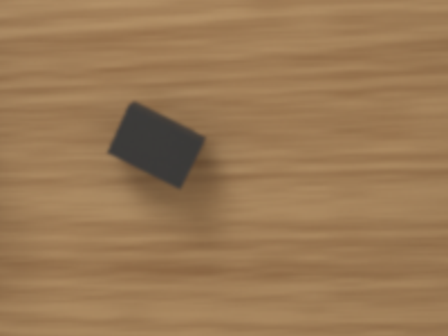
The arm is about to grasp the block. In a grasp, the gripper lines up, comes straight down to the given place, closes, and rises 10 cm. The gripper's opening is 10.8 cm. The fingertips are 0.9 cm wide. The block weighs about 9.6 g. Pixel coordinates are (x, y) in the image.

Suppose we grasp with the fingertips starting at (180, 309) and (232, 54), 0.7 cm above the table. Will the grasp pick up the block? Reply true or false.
false
